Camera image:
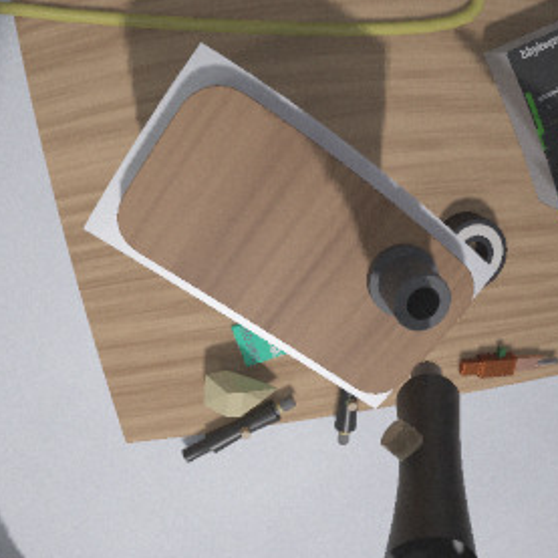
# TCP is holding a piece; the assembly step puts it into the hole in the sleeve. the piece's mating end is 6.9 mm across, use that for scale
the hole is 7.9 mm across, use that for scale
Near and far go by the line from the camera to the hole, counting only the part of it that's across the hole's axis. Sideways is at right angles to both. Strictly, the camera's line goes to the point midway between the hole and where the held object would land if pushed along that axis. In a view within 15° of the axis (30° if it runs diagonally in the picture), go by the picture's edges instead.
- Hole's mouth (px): (423, 303)
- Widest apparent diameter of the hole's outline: 36 px
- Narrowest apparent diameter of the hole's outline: 31 px
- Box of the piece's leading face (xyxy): [412, 361, 440, 386]
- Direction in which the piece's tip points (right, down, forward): [0.32, -0.43, 0.84]
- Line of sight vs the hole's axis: 32°
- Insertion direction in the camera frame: [0.01, -0.46, 0.89]
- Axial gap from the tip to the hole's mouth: 9.2 mm
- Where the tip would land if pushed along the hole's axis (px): (412, 353)
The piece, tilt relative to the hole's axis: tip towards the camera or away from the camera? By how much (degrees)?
13° away
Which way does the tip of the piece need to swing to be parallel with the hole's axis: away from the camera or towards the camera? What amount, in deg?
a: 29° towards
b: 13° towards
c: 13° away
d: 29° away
b
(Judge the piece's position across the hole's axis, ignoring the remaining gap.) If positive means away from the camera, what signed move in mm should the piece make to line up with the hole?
-8.5 mm
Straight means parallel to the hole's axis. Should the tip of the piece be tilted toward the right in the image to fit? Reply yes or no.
no
